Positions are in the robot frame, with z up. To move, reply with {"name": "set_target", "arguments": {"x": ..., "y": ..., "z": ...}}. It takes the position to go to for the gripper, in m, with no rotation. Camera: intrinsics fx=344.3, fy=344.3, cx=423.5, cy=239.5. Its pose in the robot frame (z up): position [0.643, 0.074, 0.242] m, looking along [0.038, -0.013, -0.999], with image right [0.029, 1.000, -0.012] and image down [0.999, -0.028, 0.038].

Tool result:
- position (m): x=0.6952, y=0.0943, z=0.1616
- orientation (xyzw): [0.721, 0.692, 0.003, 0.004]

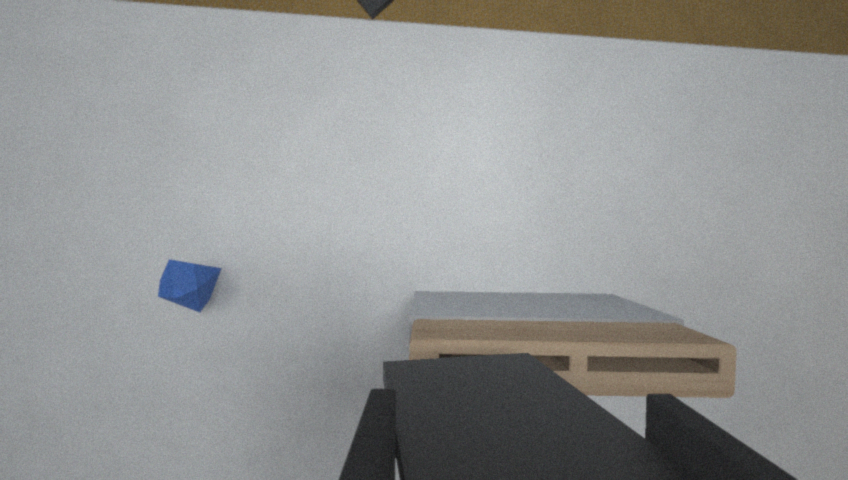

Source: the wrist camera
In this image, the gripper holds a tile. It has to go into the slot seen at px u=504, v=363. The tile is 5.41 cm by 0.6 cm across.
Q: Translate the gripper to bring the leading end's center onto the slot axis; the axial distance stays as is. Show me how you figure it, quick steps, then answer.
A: Now at x=0.6952, y=0.0943, z=0.1616
Move by x=0.0077, y=0.0208, z=0.0000
x: 0.6952 + 0.0077 = 0.7029
y: 0.0943 + 0.0208 = 0.1151
z: 0.1616 + 0.0000 = 0.1616
Final answer: {"name": "set_target", "arguments": {"x": 0.7029, "y": 0.1151, "z": 0.1616}}

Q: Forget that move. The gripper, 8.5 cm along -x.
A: {"name": "set_target", "arguments": {"x": 0.6102, "y": 0.0943, "z": 0.1616}}
